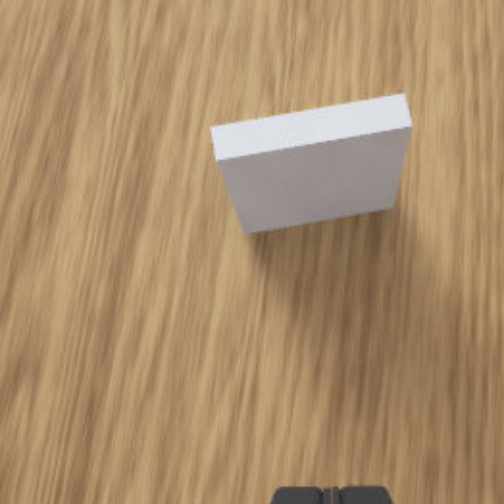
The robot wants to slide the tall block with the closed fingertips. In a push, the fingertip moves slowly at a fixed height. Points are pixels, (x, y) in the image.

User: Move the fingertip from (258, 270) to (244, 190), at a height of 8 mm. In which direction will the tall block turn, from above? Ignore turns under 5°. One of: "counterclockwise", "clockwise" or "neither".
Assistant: clockwise
